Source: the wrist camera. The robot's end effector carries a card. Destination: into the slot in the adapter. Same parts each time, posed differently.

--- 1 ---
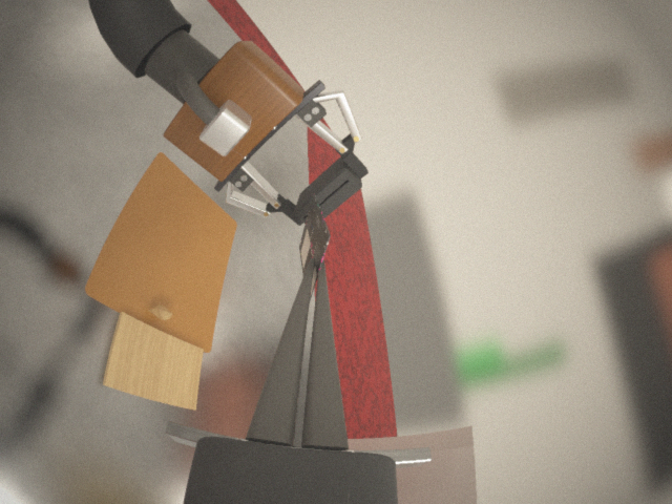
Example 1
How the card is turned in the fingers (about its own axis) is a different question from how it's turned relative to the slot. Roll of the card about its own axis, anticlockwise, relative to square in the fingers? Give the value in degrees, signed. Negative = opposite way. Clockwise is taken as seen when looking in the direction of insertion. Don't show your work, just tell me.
-10
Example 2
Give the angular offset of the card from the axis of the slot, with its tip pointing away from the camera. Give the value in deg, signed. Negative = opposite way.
8
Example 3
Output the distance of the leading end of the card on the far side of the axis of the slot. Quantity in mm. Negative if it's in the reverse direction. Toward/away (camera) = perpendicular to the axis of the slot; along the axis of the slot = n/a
19.8
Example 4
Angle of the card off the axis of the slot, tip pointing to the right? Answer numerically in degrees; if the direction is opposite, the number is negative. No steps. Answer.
-10

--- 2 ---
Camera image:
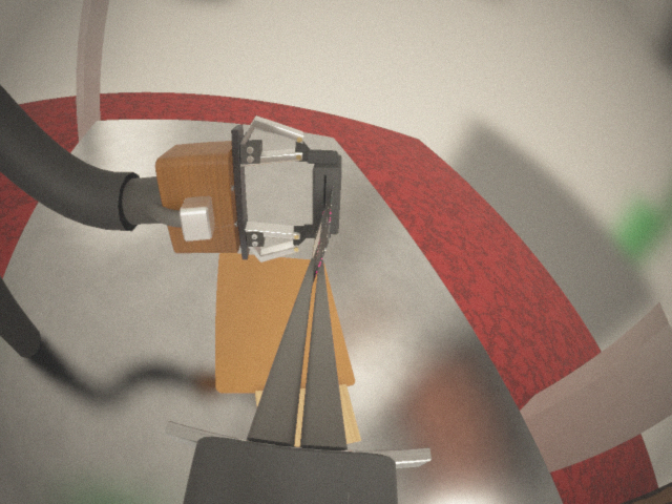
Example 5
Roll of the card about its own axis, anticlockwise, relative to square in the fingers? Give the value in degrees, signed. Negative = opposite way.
-12
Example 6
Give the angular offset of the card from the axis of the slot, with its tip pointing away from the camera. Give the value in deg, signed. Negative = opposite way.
0
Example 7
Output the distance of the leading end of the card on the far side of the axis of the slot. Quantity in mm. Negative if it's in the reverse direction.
7.2
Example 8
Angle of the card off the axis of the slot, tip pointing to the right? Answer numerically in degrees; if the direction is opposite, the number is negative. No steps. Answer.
0

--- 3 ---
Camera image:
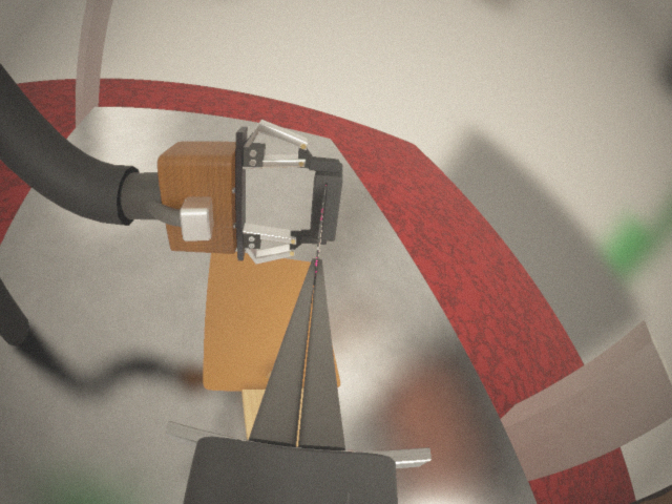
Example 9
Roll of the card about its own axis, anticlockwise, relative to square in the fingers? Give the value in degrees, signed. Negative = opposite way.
0
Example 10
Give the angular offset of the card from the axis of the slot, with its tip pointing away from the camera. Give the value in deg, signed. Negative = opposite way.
0
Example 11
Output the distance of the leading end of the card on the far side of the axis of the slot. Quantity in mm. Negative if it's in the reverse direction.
0.0
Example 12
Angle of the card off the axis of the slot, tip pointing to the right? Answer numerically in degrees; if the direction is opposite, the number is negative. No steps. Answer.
0
